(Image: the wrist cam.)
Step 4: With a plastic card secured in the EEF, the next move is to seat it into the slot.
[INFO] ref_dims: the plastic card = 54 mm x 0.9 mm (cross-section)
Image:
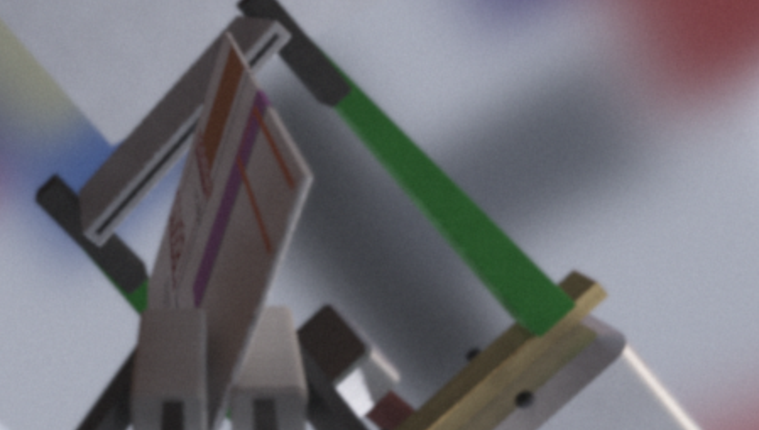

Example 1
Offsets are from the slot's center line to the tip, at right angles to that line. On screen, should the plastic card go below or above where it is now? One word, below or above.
above

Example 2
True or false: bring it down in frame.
False

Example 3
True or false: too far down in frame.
True

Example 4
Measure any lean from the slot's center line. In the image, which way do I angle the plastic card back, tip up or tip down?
Tip down

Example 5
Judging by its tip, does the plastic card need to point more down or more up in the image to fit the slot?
down

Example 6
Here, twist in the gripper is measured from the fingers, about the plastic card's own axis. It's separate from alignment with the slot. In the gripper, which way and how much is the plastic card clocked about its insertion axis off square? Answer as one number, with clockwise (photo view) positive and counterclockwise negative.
19°

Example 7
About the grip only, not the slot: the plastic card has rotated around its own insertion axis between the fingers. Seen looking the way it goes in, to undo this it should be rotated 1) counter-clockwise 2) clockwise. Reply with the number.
1

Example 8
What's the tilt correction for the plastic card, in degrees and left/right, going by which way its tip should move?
6° left

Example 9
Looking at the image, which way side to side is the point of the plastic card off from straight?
Right

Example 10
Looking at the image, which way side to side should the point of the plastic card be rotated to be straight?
Left

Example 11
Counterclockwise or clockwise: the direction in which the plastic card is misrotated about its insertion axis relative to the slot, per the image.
counterclockwise

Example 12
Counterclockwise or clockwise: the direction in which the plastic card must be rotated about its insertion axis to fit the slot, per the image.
clockwise

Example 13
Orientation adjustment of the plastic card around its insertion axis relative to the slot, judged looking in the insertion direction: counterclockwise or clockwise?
clockwise
